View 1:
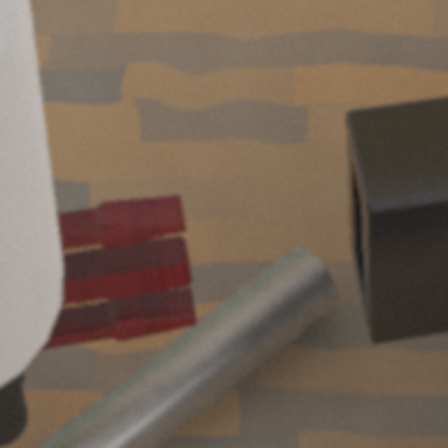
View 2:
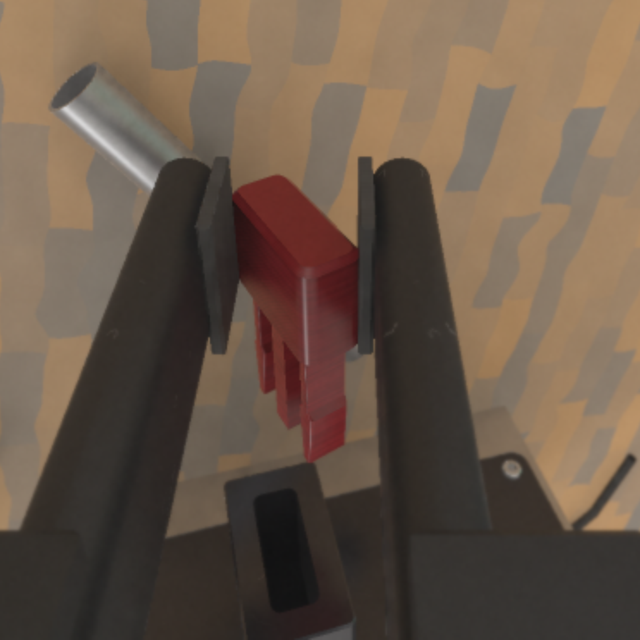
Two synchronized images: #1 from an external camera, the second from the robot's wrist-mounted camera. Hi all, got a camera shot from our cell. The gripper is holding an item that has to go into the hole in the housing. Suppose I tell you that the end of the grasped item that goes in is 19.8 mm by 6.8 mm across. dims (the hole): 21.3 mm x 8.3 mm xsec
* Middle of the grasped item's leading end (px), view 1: (189, 260)
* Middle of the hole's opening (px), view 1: (358, 229)
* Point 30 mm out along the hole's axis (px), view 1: (138, 262)
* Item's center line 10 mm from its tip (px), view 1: (116, 271)
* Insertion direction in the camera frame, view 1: [0.98, -0.13, 0.15]
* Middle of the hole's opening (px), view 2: (284, 545)
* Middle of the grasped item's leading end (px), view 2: (300, 414)
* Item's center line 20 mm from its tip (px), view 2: (296, 328)
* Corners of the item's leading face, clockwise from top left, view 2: (259, 387), (293, 371), (345, 444), (309, 464)
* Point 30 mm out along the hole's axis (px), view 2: (276, 432)
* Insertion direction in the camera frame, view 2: [0.00, 0.87, 0.50]
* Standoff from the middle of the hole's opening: 23 mm
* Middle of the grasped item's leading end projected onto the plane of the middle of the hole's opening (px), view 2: (304, 498)
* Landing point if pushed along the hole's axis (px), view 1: (353, 235)
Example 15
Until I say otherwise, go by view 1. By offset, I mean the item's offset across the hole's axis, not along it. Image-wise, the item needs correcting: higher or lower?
Higher
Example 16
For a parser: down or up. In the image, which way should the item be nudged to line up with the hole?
up
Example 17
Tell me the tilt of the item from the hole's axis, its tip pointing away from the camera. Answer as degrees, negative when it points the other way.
0
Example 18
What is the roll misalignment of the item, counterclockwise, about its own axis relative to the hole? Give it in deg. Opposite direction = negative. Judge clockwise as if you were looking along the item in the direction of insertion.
17
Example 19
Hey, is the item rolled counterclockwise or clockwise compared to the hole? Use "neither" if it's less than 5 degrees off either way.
Counterclockwise
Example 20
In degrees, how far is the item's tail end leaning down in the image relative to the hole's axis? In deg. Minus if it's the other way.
0
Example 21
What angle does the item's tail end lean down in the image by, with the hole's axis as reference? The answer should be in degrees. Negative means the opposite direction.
0
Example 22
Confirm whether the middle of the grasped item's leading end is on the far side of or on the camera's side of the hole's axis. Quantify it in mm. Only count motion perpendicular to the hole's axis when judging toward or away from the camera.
9 mm to the far side
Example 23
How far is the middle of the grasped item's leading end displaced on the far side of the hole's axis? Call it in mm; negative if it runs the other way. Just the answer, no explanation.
9
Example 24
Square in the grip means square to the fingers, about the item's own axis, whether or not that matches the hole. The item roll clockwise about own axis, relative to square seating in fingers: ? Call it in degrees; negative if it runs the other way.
-32
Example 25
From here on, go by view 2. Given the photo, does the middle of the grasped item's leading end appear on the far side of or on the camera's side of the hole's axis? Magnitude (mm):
8 mm to the far side
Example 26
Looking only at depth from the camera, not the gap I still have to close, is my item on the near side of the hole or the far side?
It's on the far side.
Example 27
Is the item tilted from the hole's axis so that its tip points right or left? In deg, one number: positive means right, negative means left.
0
